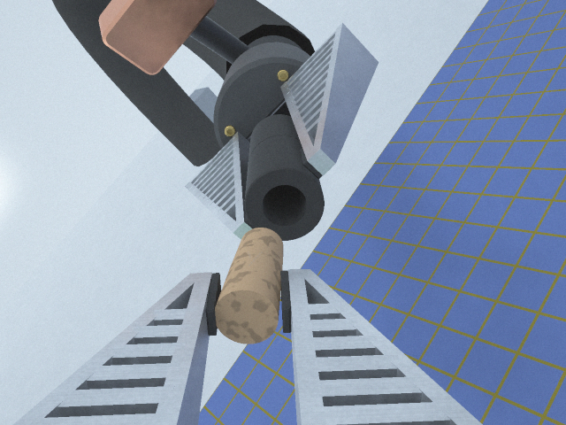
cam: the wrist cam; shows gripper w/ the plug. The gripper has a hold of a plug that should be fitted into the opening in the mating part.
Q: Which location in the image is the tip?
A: [261, 247]
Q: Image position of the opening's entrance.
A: [284, 205]
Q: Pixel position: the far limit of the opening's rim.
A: [285, 225]
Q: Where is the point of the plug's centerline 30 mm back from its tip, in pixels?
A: [246, 314]
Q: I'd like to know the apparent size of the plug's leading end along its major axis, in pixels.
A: 44 px
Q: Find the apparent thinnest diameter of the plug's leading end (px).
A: 38 px
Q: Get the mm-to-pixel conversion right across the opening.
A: 3.5
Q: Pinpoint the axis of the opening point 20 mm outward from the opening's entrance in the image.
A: [287, 237]
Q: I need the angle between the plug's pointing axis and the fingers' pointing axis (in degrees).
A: 6°
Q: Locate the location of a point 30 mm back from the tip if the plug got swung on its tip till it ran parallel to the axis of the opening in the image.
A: [260, 314]
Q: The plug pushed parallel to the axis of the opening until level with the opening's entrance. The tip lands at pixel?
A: [262, 219]
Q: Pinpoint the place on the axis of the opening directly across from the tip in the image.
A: [286, 231]
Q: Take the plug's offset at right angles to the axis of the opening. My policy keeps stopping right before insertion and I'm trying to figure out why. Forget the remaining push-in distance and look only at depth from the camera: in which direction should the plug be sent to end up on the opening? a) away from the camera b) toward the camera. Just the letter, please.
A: b
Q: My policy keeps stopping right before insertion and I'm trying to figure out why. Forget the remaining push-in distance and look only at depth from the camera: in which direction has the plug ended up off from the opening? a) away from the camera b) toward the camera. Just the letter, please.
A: a
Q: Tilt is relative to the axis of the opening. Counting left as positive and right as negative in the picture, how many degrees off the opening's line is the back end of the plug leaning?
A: 6°
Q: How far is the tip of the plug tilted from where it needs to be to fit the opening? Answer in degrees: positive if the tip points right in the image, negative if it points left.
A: +6°
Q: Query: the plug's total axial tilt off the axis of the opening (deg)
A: 6°
